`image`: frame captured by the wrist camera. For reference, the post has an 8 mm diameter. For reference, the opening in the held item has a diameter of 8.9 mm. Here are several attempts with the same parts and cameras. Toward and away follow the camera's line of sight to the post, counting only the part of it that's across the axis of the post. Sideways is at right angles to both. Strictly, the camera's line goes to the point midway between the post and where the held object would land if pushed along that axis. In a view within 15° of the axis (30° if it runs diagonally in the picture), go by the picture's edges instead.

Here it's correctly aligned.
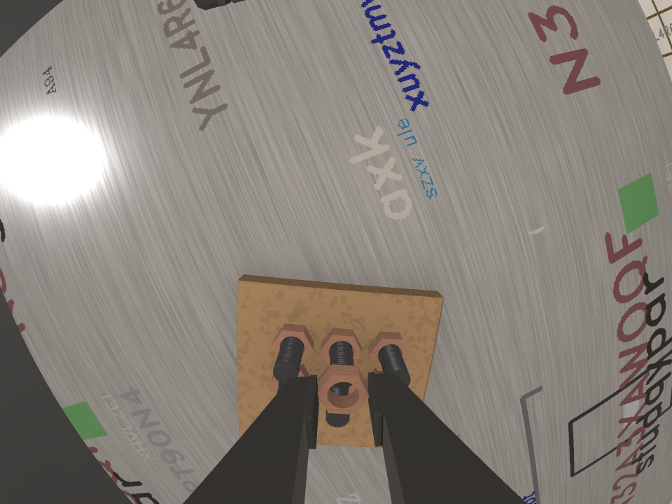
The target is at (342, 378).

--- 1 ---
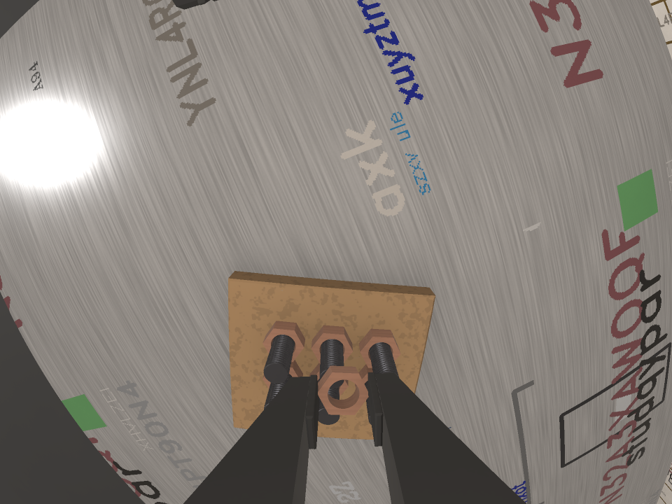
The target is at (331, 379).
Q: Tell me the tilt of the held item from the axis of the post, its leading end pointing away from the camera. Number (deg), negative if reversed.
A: 15
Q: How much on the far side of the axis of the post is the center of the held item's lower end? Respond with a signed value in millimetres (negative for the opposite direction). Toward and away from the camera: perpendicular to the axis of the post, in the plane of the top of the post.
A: -0.3
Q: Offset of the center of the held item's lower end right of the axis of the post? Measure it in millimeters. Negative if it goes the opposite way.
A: 2.7
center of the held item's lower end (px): (341, 386)
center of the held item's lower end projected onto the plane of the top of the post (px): (340, 378)

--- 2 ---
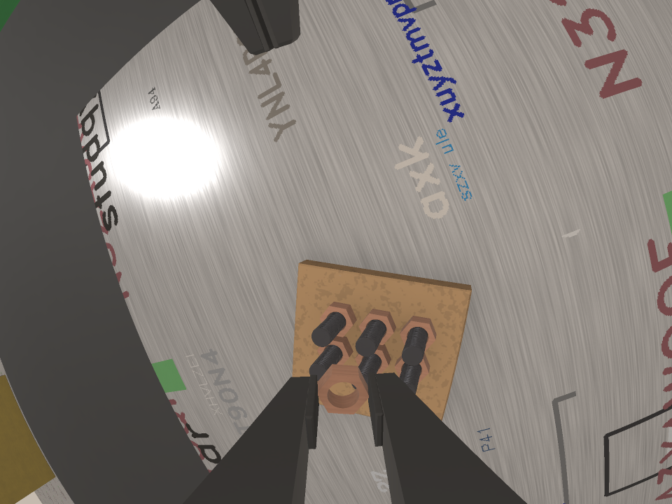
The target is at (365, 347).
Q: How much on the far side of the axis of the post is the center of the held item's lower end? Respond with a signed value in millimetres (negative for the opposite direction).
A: 0.0
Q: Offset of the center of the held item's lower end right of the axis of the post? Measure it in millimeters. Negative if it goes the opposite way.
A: -0.2
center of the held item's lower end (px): (342, 383)
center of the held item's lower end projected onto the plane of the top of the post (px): (365, 347)

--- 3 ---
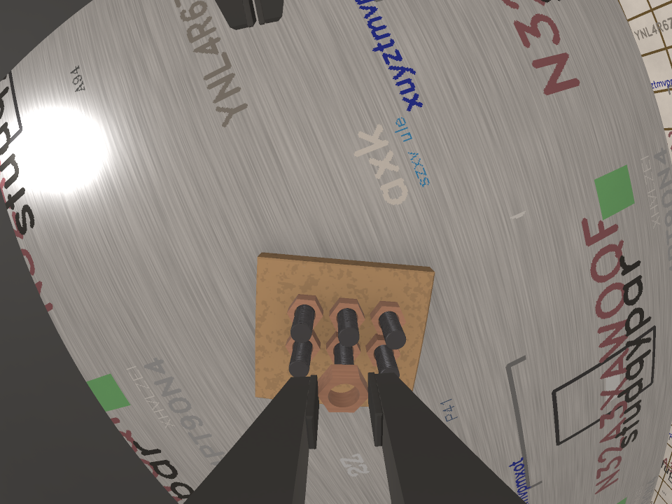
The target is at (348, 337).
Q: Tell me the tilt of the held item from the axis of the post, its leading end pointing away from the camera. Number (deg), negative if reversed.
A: -6
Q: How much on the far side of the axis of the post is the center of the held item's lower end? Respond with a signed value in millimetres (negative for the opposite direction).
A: 1.6
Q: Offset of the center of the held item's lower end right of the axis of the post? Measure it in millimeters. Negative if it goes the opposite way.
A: -3.2
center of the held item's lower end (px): (341, 381)
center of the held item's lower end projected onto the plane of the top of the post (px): (340, 342)

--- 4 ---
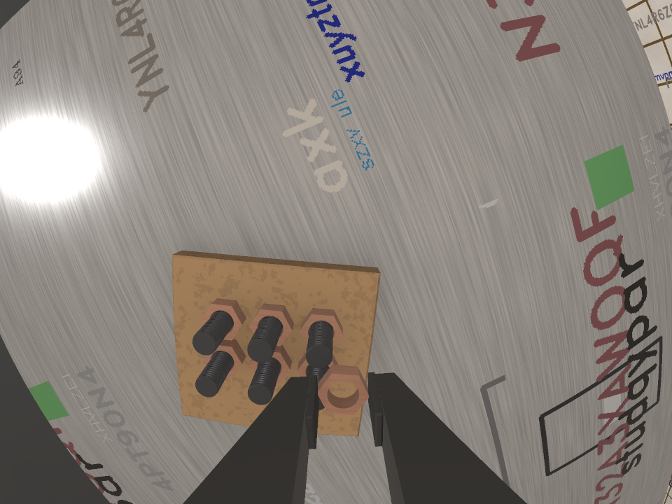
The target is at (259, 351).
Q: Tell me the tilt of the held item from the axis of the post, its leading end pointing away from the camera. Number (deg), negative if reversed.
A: 5
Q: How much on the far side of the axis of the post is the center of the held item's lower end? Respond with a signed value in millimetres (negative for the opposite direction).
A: 5.6
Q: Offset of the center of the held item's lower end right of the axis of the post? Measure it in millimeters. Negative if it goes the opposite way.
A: 25.6
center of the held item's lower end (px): (342, 384)
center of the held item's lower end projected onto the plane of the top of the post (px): (342, 383)

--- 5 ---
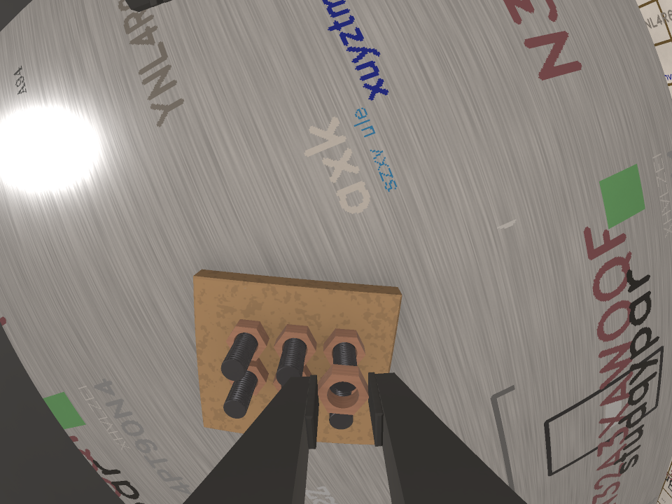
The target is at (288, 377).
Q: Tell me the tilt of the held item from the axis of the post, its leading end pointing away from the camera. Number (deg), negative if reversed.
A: 4
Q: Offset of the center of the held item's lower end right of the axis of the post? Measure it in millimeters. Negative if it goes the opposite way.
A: 16.3
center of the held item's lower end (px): (343, 383)
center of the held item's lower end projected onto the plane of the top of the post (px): (343, 380)

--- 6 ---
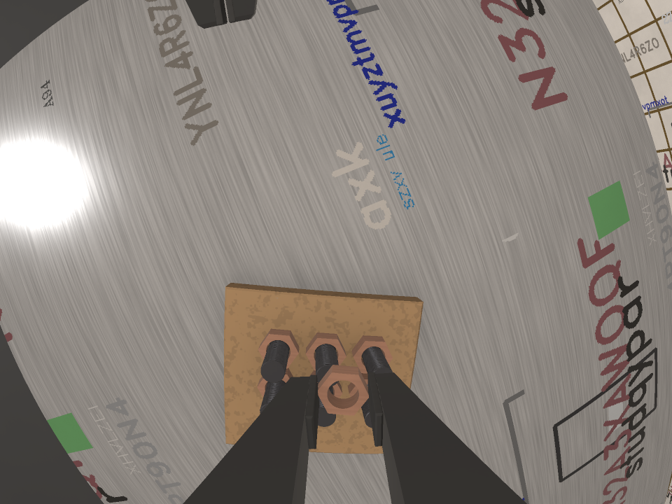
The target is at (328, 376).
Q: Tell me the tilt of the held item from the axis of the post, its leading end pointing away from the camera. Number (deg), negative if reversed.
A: 4
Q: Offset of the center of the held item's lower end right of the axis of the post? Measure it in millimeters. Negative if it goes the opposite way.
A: 4.3
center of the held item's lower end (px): (343, 385)
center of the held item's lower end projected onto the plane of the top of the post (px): (341, 376)

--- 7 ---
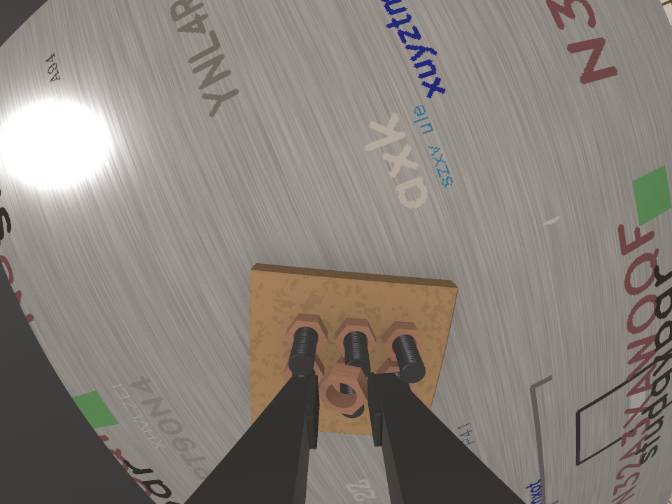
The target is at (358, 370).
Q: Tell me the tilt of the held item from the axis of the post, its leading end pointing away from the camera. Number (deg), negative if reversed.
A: 0
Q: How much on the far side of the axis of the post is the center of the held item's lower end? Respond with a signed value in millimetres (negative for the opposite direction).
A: 1.7
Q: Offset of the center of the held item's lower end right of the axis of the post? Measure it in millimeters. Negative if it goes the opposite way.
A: -3.7
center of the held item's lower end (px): (346, 382)
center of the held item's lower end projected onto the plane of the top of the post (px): (346, 375)
